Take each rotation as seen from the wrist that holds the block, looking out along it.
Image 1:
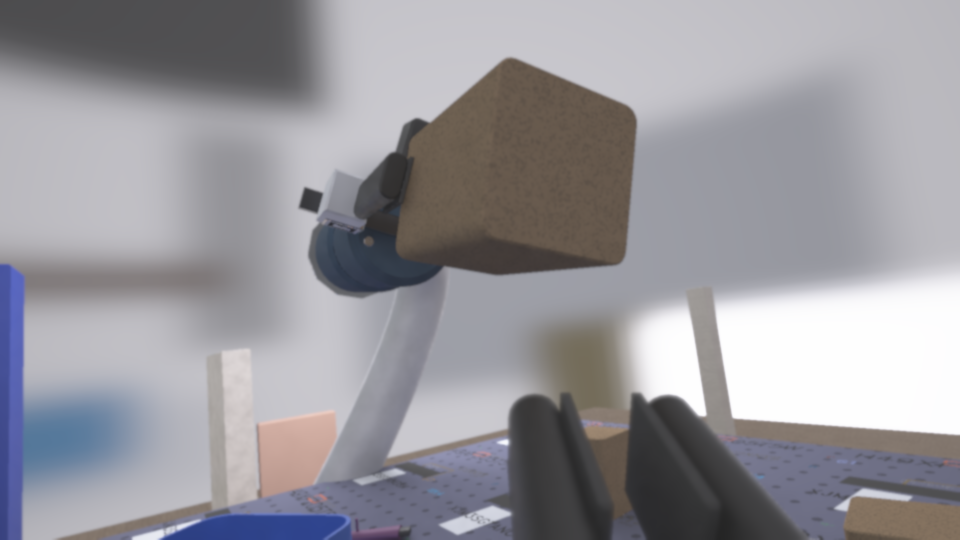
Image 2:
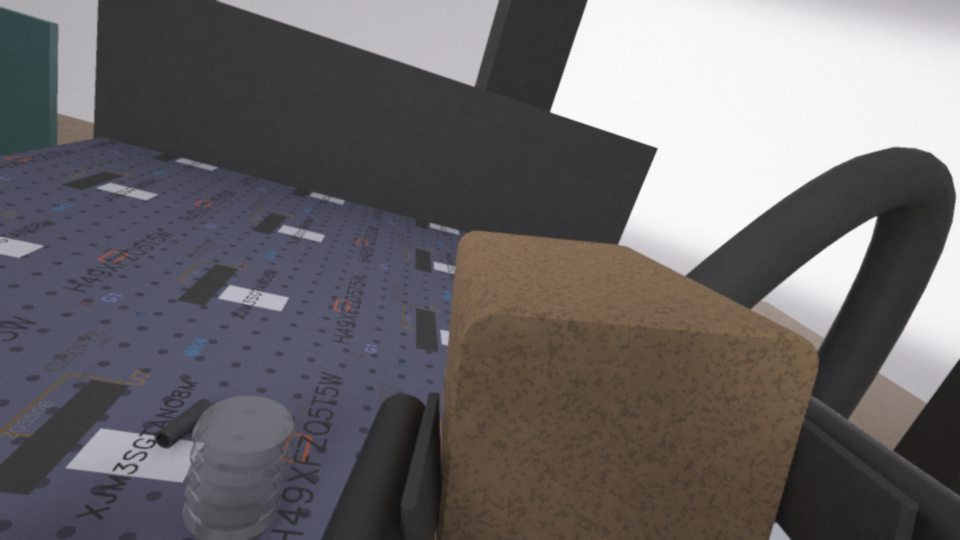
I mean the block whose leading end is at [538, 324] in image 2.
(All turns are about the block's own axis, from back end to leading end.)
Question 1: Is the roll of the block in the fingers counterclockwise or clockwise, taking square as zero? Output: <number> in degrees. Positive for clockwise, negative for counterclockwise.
6

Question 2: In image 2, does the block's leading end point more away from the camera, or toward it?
away
